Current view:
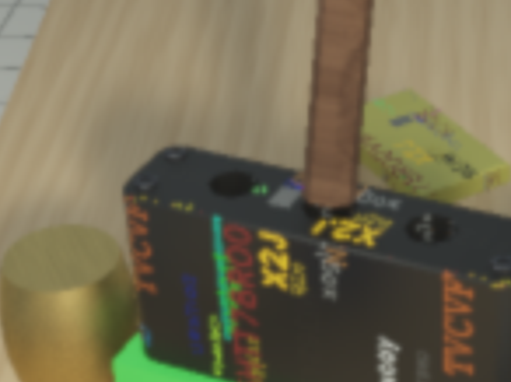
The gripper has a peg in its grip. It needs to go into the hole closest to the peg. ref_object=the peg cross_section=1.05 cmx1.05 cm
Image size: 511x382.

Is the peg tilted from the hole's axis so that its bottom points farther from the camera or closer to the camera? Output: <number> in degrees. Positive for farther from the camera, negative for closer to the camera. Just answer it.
-14
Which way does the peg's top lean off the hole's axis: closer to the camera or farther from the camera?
farther
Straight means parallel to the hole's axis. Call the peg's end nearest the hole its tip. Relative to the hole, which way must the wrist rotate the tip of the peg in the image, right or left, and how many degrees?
Right, 7 degrees
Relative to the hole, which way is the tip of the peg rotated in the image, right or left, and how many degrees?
Left, 7 degrees
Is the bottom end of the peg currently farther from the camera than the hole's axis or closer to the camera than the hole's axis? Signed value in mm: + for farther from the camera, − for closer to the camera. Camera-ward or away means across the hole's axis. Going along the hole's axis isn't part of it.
1
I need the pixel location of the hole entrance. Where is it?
[329, 205]
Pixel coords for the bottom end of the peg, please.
[328, 197]
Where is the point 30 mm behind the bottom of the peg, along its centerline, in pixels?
[341, 56]
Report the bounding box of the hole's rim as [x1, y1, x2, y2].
[301, 190, 358, 221]
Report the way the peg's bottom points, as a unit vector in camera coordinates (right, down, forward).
[-0.08, 0.94, 0.32]
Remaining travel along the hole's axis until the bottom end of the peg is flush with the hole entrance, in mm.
2 mm
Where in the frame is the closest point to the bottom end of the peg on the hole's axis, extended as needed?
[329, 199]
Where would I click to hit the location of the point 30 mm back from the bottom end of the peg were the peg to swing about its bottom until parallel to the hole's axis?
[322, 69]
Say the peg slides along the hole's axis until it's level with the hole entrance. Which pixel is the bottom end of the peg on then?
[329, 204]
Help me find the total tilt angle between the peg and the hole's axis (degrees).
16°
